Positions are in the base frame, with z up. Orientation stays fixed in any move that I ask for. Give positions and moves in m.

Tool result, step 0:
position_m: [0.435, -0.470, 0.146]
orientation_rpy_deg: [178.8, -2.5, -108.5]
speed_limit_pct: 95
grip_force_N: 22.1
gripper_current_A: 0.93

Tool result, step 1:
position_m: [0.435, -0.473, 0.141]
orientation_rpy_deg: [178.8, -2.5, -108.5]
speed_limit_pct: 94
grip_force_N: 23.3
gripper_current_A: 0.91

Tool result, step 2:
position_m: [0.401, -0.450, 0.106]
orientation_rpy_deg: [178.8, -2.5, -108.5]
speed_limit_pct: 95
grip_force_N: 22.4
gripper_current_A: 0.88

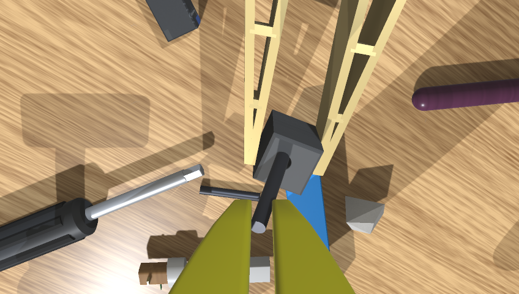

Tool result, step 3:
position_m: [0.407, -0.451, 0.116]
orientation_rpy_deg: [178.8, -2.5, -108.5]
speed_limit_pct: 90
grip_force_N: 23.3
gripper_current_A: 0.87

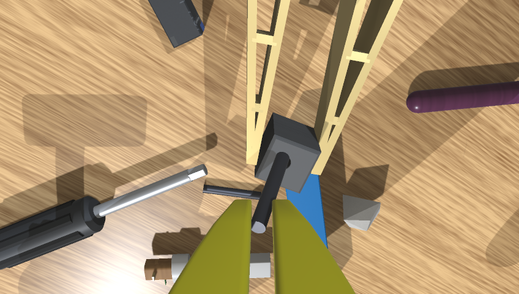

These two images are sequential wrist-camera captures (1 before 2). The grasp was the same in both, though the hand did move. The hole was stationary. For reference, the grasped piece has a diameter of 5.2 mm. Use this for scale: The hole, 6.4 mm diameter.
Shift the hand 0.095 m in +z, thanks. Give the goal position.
[0.407, -0.451, 0.211]
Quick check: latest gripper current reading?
0.87 A
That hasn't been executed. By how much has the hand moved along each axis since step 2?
[0.006, -0.001, 0.010]
